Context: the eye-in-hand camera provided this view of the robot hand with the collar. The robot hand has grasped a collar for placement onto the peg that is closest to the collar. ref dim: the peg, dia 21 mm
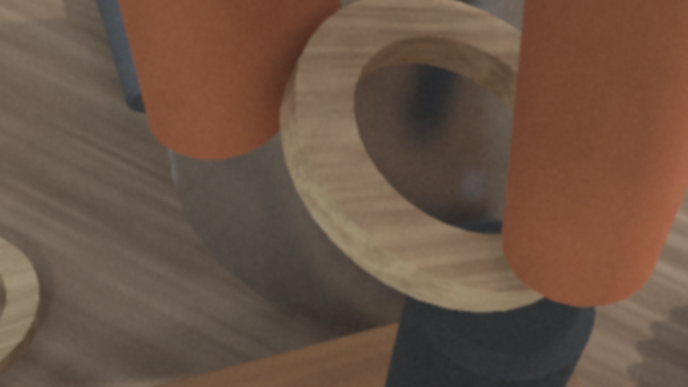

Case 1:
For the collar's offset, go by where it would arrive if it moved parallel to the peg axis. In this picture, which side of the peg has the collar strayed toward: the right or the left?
It has strayed toward the left.
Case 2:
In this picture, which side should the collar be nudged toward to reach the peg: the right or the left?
It should be nudged toward the right.
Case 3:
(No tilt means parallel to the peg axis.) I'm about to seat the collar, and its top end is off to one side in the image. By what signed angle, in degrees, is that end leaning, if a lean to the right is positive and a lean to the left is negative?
17°
